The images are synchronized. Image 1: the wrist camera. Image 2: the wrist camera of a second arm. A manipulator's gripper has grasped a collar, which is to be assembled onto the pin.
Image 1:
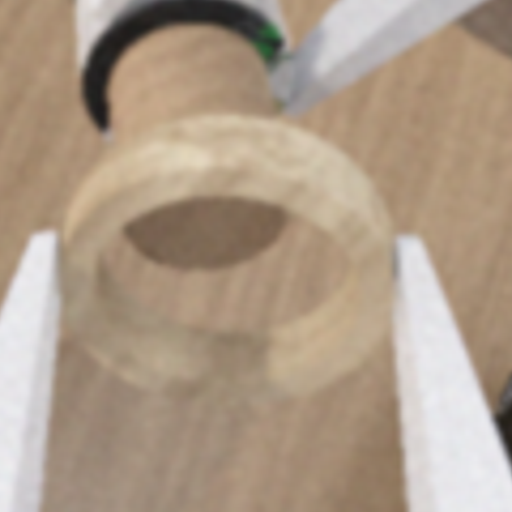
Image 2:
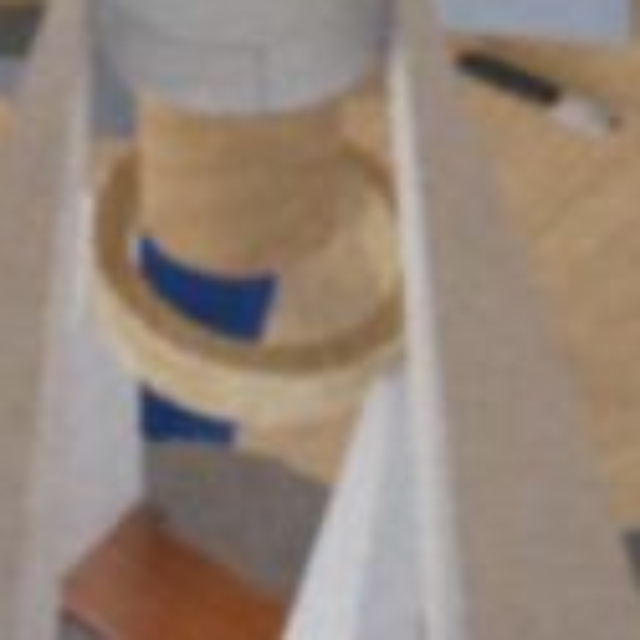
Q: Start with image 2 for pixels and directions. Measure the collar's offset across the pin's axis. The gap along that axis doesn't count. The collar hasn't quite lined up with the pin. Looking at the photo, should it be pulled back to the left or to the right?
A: It should be pulled back to the left.

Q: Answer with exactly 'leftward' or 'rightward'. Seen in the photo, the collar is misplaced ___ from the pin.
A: rightward

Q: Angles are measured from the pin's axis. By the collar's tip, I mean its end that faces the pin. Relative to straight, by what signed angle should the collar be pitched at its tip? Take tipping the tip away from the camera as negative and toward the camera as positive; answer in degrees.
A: -4.8°

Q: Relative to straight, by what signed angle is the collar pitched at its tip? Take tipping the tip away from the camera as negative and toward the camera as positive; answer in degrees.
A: +4.8°

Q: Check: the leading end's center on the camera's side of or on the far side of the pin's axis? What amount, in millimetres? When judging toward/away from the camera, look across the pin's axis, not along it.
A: 0 mm
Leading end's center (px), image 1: (228, 242)
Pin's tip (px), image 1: (208, 215)
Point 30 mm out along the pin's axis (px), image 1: (238, 410)
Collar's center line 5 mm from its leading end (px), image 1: (226, 272)
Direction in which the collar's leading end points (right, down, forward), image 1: [0.07, -0.67, 0.74]
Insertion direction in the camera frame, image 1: [-0.09, -0.67, 0.74]
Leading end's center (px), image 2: (265, 235)
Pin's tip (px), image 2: (240, 216)
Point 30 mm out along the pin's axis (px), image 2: (240, 390)
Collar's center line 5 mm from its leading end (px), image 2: (258, 263)
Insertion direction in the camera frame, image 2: [0.00, -0.81, -0.59]
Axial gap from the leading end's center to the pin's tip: 3 mm
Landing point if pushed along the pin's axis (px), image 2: (265, 215)
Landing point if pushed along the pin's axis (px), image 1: (225, 225)
